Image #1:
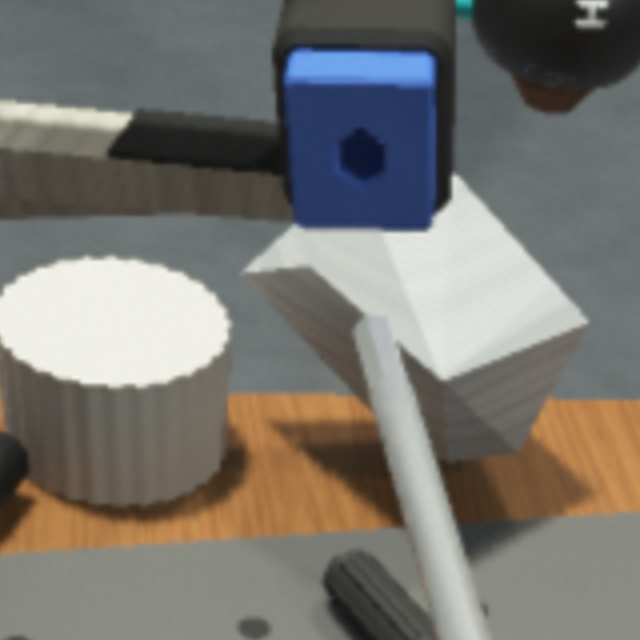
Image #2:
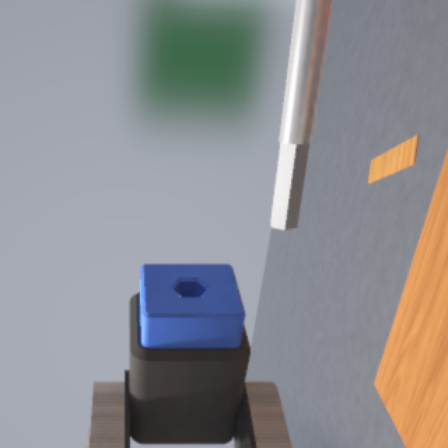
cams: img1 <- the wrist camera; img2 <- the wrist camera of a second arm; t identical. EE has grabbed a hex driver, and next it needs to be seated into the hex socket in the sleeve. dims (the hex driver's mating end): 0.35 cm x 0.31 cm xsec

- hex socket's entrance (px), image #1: (361, 158)
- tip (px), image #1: (372, 330)
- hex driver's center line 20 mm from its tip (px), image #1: (412, 464)
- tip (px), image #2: (283, 227)
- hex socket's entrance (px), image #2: (190, 286)
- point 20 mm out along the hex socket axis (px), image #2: (204, 133)
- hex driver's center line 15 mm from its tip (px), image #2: (301, 93)
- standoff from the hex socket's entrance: 8.2 mm
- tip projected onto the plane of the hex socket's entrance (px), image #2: (271, 282)
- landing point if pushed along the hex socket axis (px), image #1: (377, 281)
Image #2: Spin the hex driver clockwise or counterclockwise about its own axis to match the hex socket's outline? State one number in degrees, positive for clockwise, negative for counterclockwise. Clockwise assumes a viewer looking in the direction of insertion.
19
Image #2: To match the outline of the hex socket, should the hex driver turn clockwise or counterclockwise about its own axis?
clockwise
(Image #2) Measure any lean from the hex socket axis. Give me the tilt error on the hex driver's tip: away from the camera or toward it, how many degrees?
Toward the camera, 11°
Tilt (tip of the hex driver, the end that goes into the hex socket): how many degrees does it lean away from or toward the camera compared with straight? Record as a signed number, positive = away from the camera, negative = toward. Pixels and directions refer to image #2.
-11°
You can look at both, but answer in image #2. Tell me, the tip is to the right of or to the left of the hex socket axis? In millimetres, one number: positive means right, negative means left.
10.4
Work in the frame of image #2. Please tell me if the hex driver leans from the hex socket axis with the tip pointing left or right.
right
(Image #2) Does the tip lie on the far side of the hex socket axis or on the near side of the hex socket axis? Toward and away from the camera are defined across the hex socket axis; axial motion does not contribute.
far side
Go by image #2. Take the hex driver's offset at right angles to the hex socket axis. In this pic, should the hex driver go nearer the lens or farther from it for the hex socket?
Nearer
